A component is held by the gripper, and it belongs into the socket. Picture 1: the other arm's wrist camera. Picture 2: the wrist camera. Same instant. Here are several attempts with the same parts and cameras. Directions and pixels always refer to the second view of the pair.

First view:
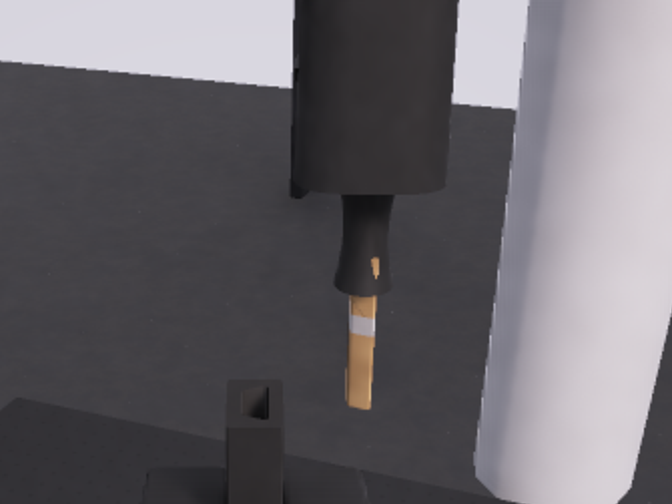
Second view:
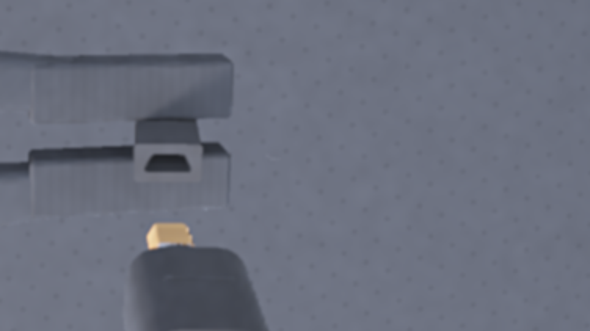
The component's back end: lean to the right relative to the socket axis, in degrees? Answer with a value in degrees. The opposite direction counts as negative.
4

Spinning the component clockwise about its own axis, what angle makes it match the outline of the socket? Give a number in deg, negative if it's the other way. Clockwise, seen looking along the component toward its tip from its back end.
-3

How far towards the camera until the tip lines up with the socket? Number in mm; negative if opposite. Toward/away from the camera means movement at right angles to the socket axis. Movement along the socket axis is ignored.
9

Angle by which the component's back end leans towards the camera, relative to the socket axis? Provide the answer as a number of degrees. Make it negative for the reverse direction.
0
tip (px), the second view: [169, 230]
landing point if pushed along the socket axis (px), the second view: [169, 229]

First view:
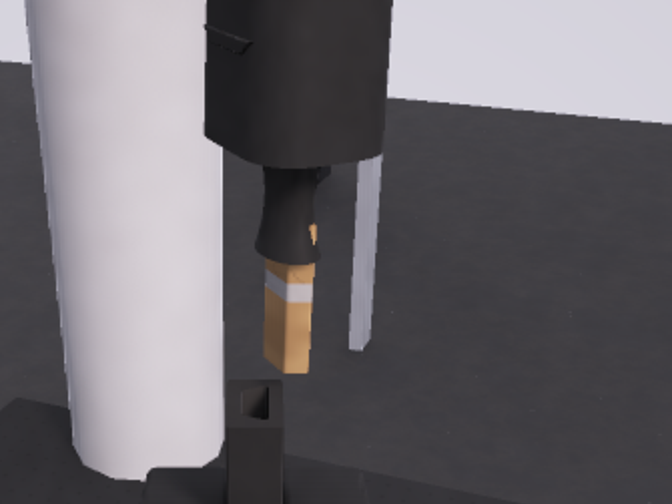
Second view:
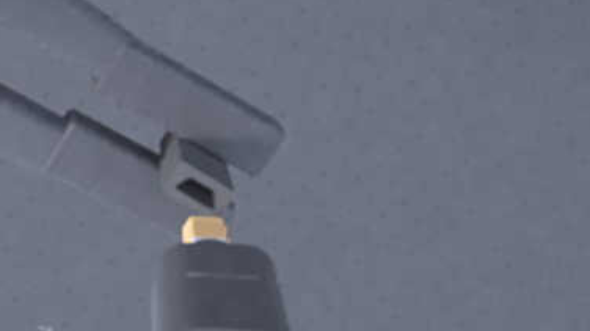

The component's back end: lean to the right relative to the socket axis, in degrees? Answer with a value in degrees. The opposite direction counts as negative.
-1

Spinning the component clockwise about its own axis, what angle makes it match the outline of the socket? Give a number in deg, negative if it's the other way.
28

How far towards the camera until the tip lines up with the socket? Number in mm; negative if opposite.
4

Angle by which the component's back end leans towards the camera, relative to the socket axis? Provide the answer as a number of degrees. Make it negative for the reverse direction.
-1

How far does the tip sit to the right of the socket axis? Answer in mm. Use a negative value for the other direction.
0
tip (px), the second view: [205, 223]
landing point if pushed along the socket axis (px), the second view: [204, 216]

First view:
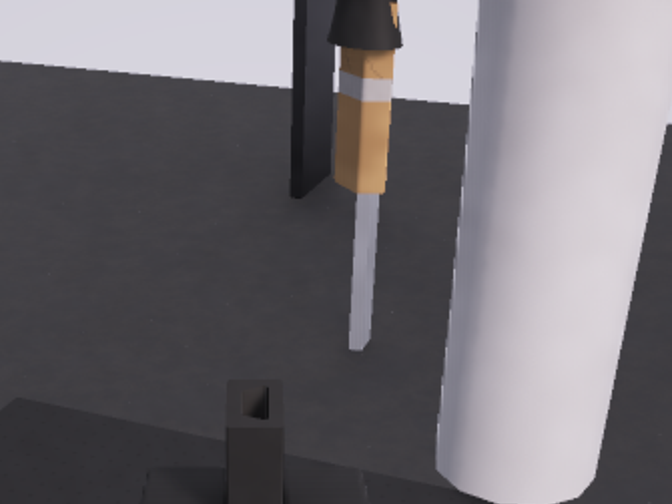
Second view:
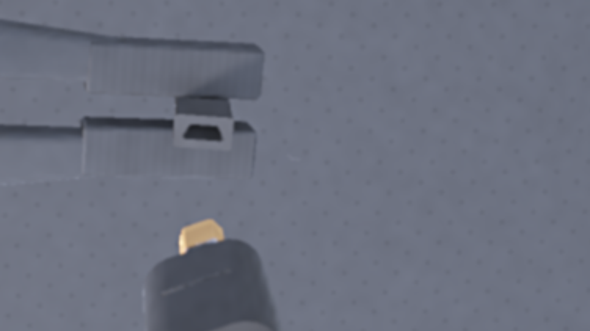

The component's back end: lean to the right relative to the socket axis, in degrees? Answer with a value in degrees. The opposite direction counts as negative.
2

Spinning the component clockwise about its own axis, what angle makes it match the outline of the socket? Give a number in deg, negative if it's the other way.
23

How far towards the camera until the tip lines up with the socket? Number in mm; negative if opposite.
8

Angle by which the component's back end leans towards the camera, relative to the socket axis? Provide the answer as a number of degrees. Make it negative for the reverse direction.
-1

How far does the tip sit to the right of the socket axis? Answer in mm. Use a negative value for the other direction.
-2
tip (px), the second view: [199, 229]
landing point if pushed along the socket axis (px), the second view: [196, 182]

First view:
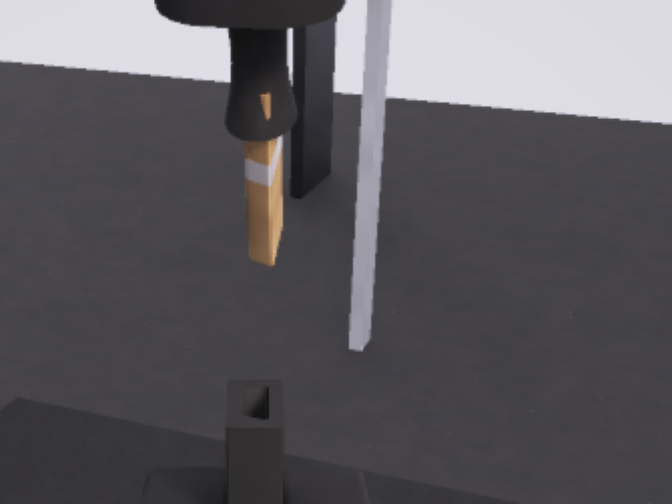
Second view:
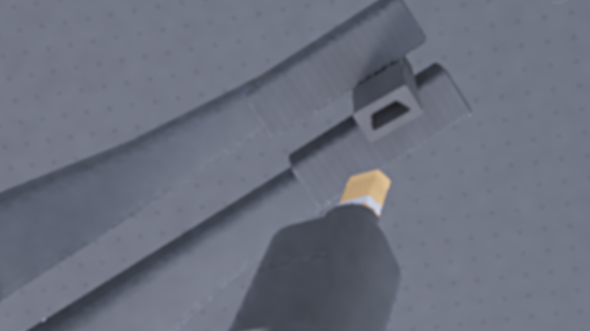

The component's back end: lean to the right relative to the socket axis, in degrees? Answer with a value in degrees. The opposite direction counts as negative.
-13

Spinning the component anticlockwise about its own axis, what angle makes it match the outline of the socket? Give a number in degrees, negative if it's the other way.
9

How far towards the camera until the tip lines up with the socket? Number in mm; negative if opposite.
3

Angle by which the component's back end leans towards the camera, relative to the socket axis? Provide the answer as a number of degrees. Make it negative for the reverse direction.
-4

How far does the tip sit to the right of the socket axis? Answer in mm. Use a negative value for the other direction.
-4
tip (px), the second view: [367, 179]
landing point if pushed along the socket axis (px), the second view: [364, 133]

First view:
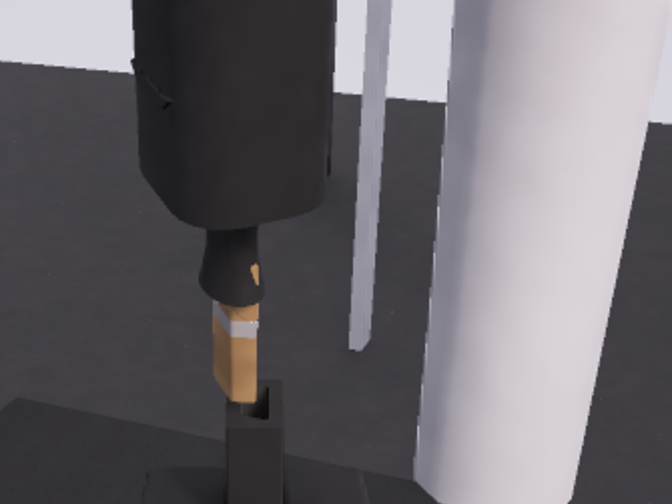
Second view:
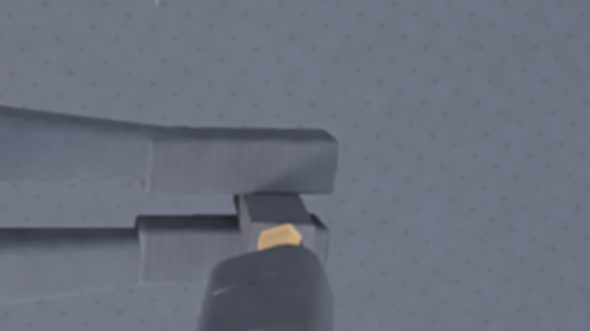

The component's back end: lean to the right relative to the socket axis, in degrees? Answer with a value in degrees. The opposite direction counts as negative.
-10

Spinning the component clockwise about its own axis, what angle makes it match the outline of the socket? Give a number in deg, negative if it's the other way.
24

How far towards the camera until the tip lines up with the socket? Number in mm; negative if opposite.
-2

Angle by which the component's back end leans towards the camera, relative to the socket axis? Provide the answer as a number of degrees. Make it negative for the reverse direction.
4

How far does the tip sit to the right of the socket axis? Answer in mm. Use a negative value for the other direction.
0
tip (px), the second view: [277, 234]
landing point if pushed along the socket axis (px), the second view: [275, 228]
